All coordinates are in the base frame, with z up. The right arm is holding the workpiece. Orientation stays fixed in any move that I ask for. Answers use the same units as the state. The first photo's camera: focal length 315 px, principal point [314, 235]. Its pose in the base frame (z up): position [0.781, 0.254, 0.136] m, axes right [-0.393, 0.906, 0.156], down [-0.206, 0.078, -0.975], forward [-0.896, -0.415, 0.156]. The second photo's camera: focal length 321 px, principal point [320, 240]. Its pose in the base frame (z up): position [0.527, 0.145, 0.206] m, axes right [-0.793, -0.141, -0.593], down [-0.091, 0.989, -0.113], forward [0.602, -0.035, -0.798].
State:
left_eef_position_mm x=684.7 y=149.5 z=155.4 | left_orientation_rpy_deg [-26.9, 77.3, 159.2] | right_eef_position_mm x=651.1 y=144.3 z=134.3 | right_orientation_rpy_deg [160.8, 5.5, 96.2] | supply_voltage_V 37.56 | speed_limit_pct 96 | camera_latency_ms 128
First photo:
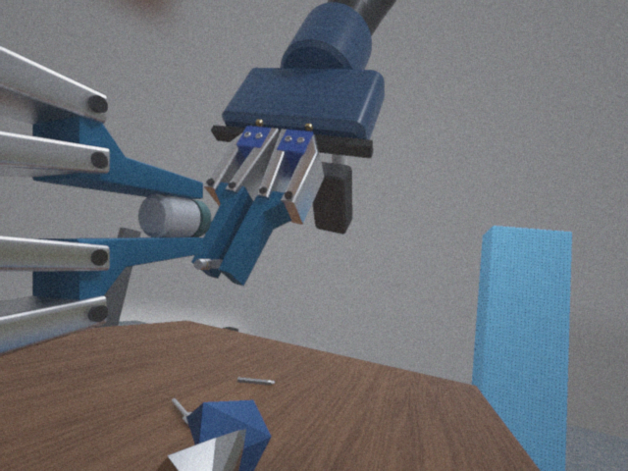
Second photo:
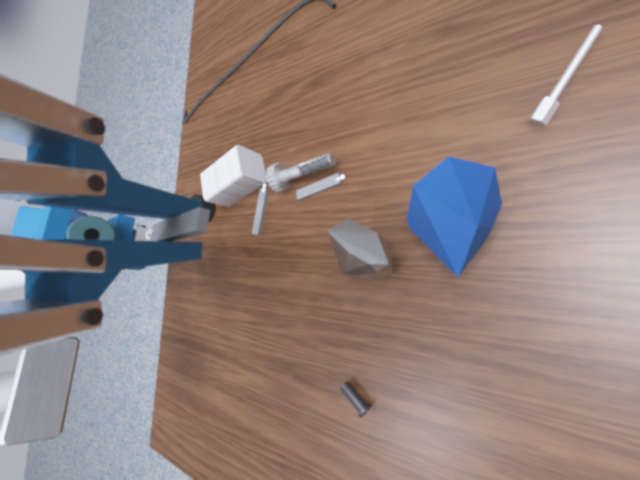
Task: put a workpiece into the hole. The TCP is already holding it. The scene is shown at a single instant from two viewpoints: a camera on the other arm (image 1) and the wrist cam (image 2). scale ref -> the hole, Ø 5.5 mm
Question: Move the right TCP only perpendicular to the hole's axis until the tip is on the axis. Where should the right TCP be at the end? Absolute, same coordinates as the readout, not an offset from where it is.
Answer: x=654.9 y=146.5 z=154.5
